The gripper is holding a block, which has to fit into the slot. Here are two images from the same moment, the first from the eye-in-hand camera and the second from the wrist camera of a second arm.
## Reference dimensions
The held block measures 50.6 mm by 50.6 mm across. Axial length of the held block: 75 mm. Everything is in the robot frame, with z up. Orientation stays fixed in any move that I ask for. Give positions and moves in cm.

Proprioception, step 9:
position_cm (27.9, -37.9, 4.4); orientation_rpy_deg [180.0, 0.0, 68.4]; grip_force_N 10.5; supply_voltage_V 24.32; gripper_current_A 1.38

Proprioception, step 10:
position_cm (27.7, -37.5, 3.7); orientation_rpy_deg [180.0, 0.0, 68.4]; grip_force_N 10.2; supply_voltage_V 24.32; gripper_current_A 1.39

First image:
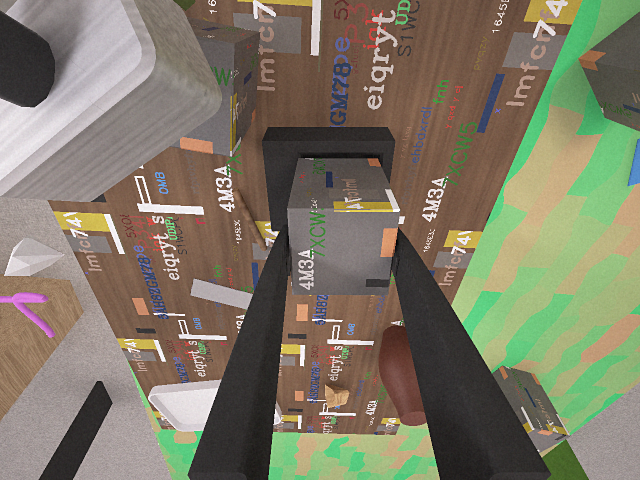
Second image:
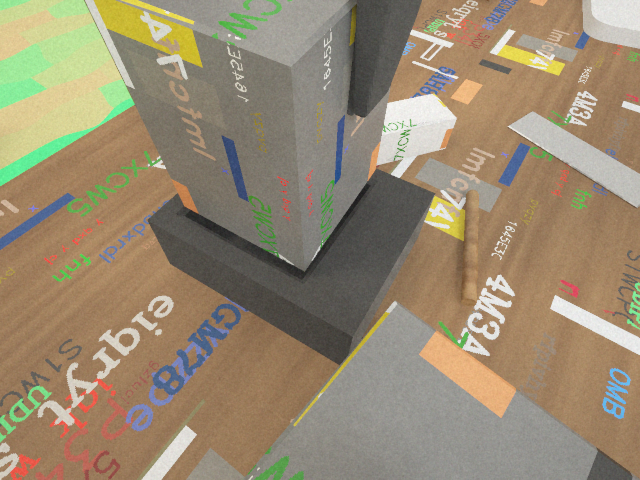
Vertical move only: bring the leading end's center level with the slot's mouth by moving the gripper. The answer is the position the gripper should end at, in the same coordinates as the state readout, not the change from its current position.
(27.7, -37.5, 3.1)
